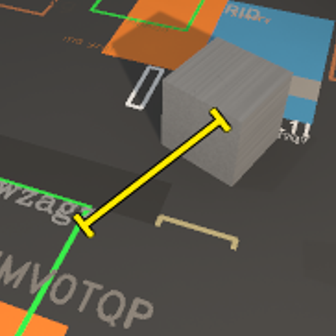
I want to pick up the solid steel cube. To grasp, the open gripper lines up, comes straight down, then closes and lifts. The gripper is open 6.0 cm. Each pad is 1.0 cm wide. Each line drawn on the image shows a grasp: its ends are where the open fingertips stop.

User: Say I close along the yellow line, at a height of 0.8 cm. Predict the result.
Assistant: A finger hits the solid steel cube on the way in.
